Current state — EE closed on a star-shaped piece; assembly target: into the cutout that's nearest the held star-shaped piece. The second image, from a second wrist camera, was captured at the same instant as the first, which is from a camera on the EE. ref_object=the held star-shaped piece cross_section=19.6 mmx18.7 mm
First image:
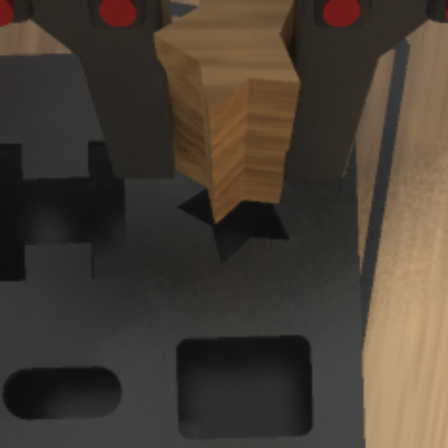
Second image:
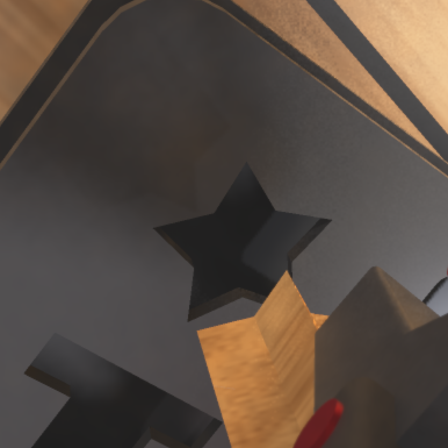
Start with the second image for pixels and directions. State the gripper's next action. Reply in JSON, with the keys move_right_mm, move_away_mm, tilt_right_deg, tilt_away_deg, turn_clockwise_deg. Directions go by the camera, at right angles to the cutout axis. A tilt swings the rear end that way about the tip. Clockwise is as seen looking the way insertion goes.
{"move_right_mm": 0.3, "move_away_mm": -1.9, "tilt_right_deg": -1, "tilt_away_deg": -2, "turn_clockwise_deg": -2}
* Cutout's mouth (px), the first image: x=238, y=205
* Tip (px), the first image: x=233, y=169
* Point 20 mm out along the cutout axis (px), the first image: x=239, y=167
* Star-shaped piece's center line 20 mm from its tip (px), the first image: x=233, y=126
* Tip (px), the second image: x=279, y=349
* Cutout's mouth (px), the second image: x=243, y=250
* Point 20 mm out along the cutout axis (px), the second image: x=271, y=323
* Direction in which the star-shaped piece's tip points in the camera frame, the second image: [-0.27, -0.37, 0.89]
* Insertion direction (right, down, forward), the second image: [-0.24, -0.35, 0.91]
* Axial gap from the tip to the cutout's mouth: 23.0 mm
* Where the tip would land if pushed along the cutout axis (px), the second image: x=246, y=263
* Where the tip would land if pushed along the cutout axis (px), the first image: x=232, y=212
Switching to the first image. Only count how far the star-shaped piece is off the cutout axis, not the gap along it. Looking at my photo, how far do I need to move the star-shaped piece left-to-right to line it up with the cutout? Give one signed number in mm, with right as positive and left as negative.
+1.2 mm
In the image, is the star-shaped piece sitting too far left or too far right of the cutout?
Left
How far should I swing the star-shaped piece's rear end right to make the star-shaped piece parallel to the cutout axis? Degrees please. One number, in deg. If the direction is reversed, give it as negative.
0
